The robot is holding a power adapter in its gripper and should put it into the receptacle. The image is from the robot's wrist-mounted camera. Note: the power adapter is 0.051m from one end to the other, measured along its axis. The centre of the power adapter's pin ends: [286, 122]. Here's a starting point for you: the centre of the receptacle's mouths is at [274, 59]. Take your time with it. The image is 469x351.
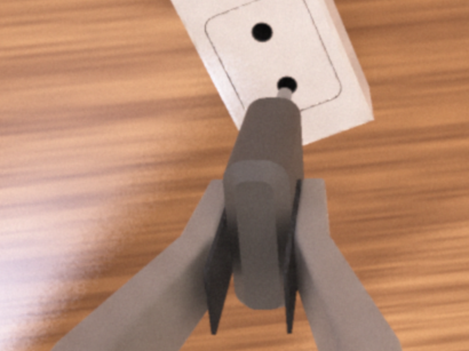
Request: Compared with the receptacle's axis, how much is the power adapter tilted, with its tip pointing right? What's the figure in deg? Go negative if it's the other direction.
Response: 2
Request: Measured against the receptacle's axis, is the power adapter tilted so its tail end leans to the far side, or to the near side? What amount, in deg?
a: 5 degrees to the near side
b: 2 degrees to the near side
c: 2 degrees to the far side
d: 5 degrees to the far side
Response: c
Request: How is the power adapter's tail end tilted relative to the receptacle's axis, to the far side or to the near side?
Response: Far side
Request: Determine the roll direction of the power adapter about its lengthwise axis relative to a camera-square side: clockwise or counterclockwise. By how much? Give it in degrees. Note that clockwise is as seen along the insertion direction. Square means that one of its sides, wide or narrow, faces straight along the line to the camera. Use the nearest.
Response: Counterclockwise, 14 degrees
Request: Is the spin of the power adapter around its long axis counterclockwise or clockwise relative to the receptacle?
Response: Clockwise
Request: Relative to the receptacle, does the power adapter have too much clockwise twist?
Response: Yes.
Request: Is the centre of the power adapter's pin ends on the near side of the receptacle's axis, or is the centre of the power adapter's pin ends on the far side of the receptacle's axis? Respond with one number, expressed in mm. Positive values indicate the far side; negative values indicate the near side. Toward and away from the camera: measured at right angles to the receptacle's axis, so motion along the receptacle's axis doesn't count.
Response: 15
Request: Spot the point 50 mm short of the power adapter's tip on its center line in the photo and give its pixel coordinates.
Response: [259, 245]
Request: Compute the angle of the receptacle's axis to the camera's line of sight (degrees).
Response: 24 degrees
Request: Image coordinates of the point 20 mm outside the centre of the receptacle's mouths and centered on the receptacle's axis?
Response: [268, 89]
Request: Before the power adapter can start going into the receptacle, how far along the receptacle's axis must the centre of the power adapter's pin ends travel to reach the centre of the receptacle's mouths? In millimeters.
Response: 10 mm
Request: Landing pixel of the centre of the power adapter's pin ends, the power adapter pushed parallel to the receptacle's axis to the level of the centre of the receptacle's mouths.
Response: [288, 106]
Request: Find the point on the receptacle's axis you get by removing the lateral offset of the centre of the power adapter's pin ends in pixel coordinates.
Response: [271, 72]
